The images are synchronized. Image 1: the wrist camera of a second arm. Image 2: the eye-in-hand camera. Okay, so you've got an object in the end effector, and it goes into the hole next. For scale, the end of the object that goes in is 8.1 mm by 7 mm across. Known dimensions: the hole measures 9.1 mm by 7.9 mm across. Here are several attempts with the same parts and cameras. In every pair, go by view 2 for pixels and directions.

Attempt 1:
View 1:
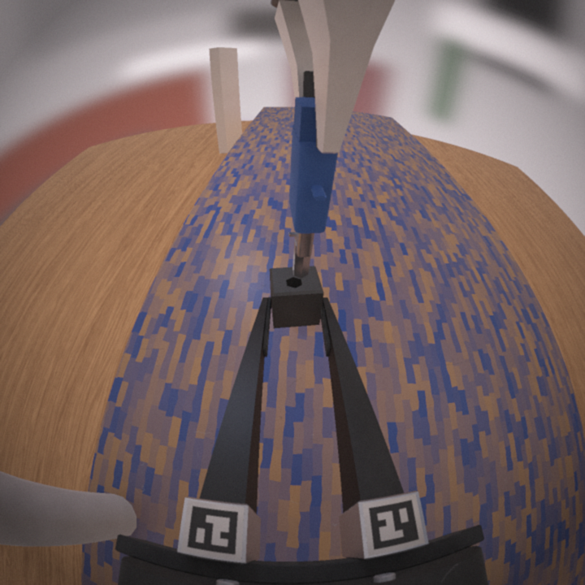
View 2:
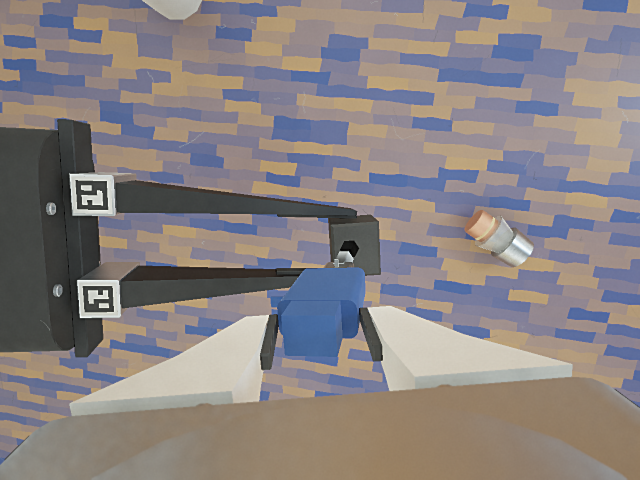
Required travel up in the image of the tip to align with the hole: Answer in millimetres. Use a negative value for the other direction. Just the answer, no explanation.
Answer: +2.5

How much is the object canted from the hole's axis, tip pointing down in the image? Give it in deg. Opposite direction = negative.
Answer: -1

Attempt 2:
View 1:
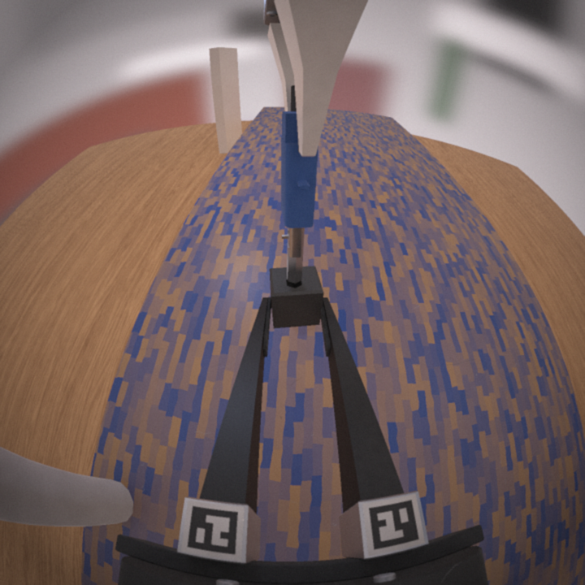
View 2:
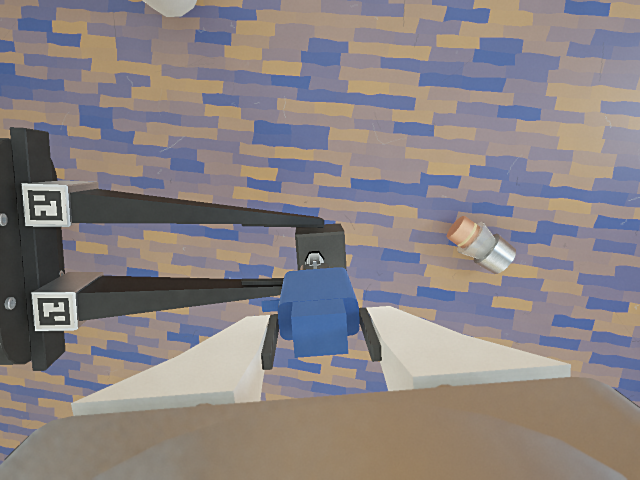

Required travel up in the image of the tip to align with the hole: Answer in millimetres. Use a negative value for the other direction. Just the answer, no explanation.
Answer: 0.0

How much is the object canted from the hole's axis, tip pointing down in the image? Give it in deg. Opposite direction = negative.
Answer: 0

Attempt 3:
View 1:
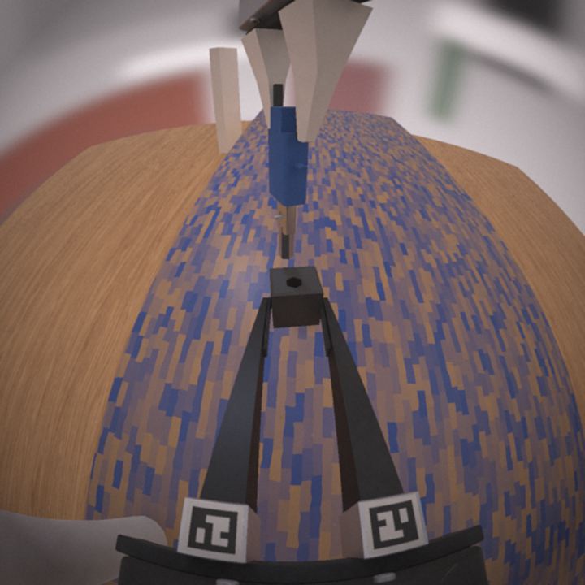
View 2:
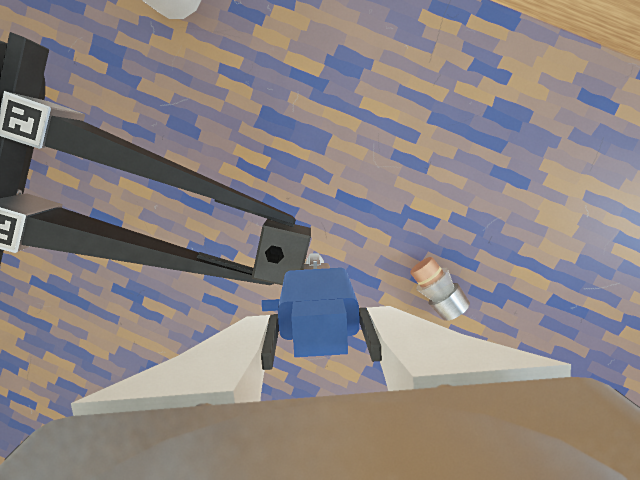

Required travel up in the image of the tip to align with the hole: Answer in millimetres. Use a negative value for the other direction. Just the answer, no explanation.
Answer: +2.1

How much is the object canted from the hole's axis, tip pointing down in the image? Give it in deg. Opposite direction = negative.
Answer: 0

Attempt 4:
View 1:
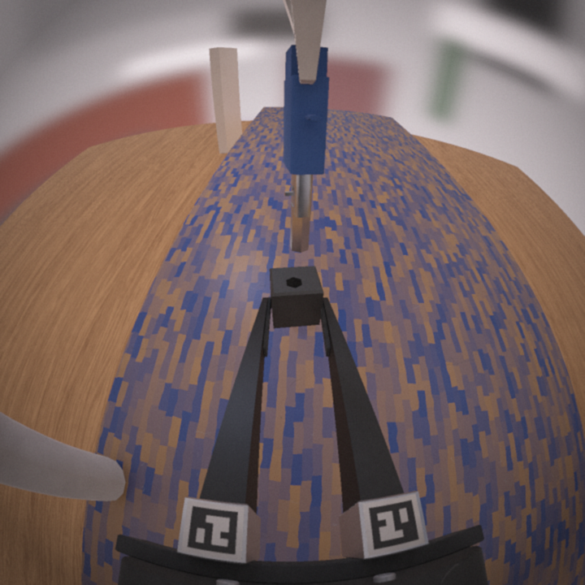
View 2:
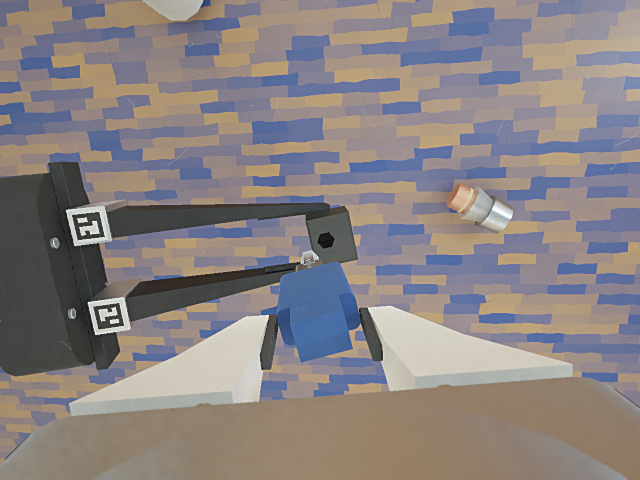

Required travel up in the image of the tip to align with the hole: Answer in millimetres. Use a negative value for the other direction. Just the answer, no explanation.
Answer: +2.3

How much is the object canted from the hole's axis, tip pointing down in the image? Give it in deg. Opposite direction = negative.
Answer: 0

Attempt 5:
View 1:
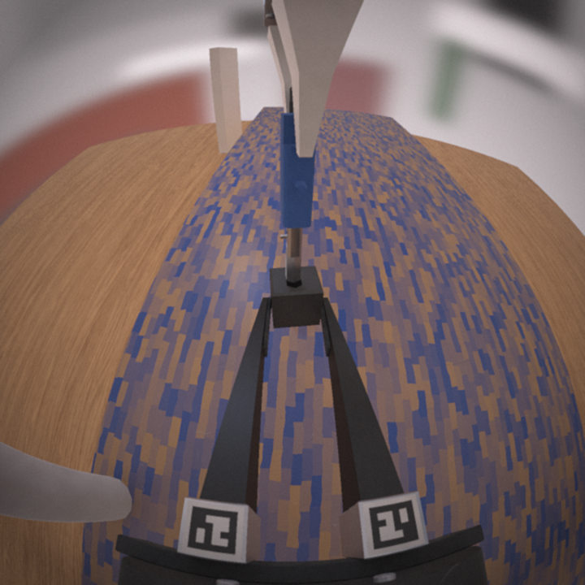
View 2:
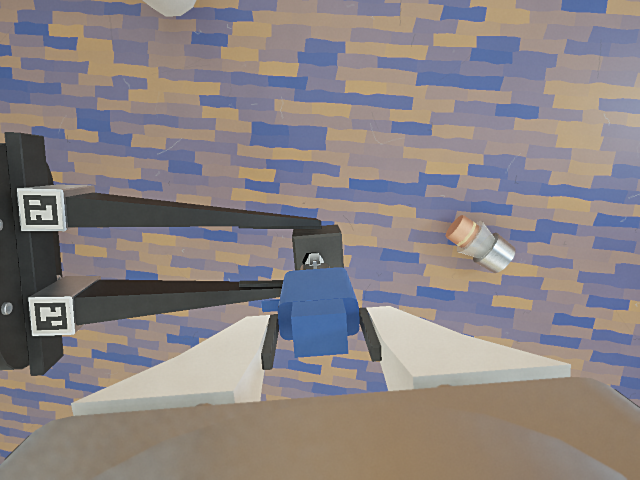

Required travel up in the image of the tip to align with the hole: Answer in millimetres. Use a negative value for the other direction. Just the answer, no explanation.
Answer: -0.6

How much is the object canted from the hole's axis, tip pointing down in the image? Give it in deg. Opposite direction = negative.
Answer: 0

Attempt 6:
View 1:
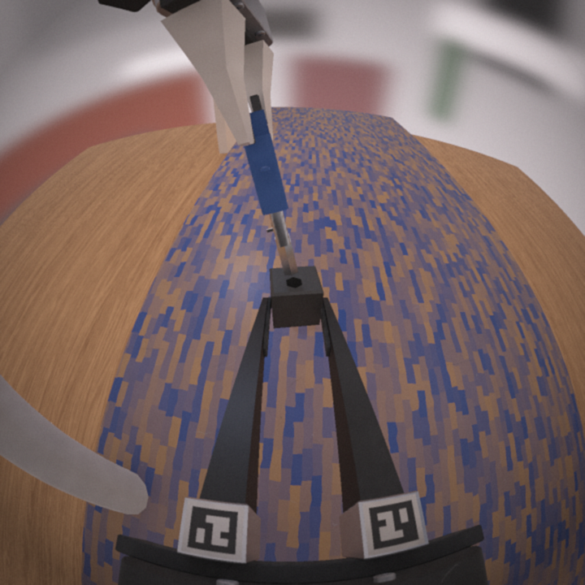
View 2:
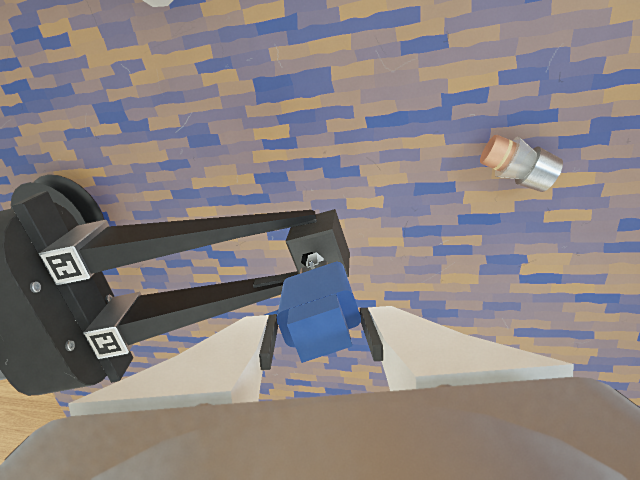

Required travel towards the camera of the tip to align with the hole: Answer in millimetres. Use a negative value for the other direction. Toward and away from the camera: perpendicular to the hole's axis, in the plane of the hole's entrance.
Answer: -2.7

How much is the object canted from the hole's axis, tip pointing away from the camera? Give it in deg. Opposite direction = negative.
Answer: +16
